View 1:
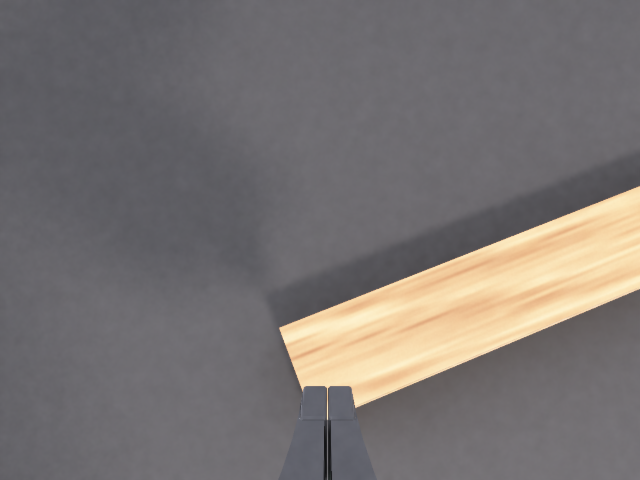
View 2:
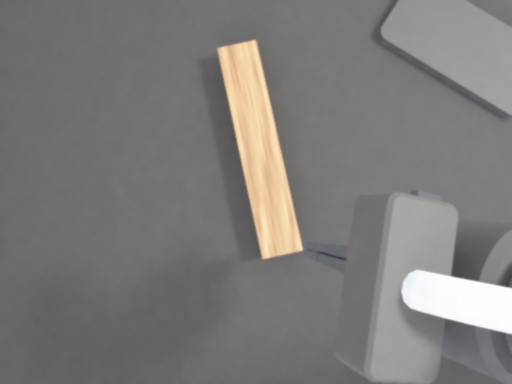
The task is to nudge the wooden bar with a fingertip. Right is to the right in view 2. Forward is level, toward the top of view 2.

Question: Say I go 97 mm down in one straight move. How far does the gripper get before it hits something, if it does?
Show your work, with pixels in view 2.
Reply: Path of the gripper's tip: [312, 249] to [299, 243]
Height above the table: 87 mm to -10 mm
After 62 mm, a finger hits the wooden bar at [302, 250].
Answer: About 62 mm
